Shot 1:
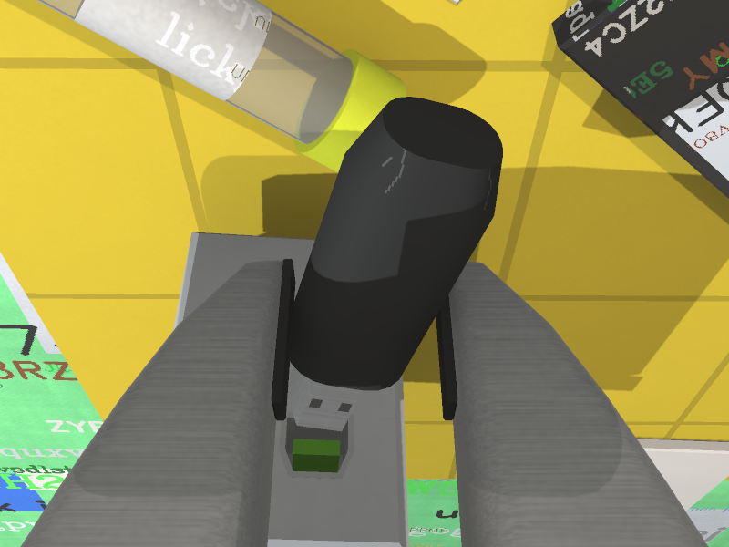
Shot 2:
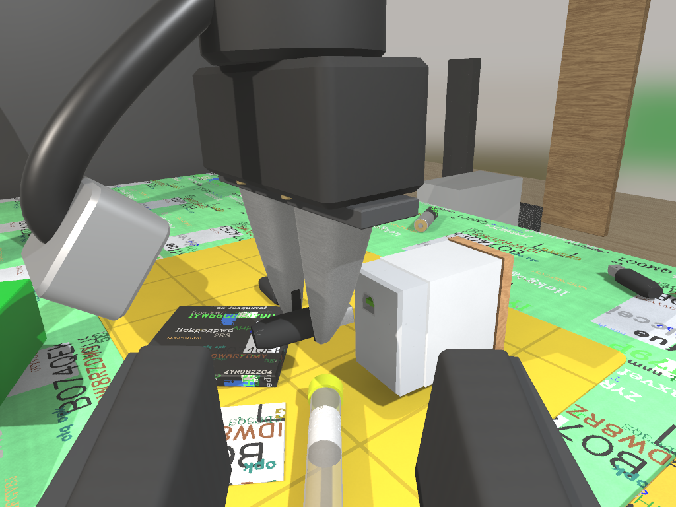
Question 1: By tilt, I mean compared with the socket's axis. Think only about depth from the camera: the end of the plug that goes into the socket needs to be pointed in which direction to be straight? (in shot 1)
Away from the camera

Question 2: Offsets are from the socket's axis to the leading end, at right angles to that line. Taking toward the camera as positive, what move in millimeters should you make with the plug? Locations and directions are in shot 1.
1 mm

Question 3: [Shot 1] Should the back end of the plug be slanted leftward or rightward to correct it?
It should be slanted leftward.

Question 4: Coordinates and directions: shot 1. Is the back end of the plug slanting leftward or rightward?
It slants rightward.

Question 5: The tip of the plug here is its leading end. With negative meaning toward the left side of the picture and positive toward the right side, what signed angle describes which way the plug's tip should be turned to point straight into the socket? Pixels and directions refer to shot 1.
+11°
